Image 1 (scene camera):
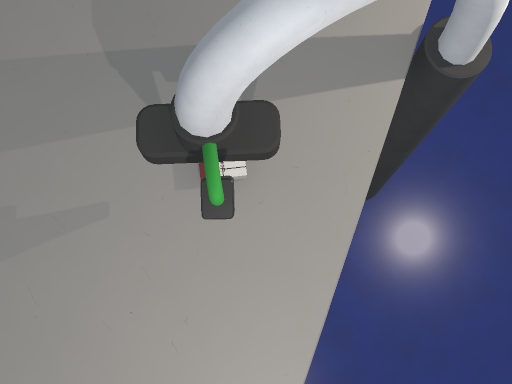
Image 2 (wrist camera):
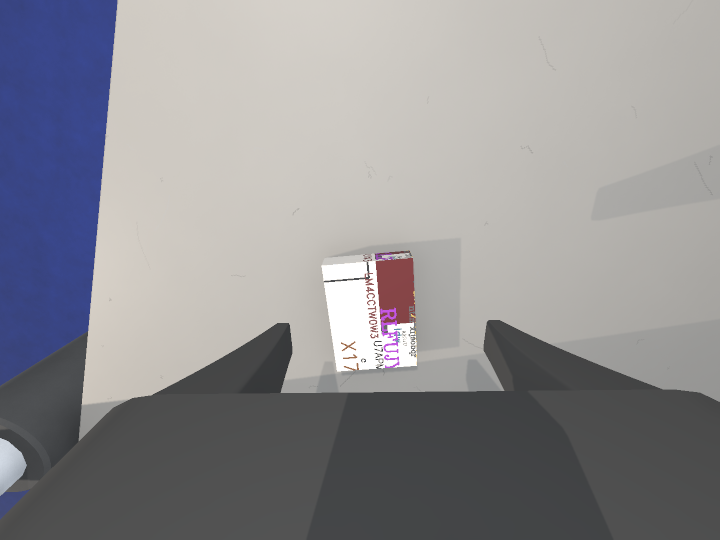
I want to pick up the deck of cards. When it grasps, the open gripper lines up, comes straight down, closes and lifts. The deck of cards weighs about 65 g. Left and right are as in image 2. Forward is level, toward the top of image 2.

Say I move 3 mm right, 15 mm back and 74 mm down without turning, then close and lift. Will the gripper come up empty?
No.

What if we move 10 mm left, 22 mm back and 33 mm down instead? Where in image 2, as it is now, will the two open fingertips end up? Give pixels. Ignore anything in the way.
[289, 339] and [441, 337]

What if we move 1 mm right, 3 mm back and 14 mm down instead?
[300, 326] and [476, 324]
